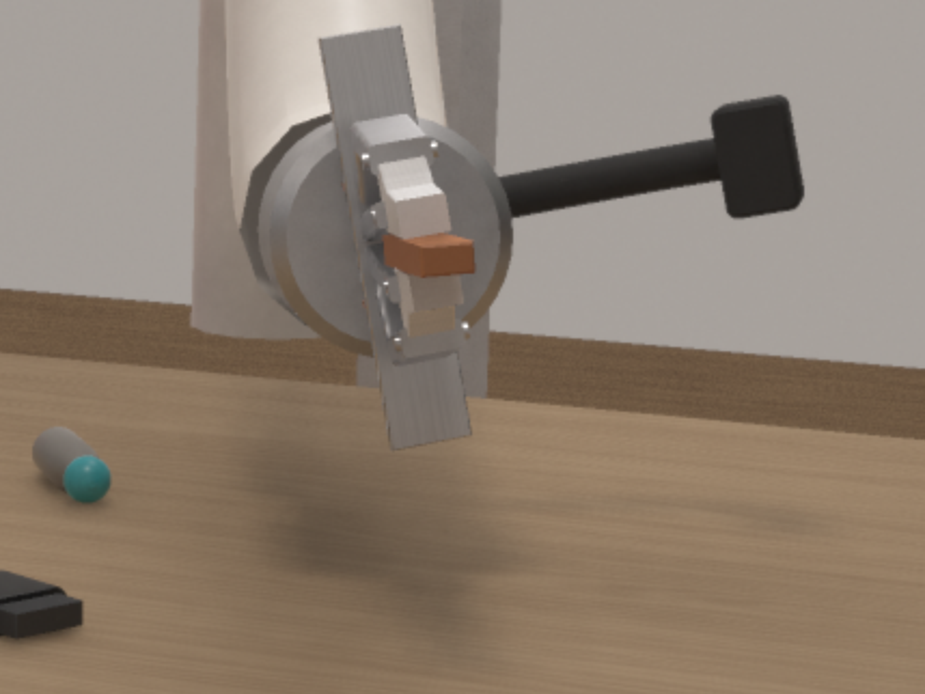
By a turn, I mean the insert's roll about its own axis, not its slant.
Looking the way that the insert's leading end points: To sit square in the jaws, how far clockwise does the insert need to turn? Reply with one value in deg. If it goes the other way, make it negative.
6
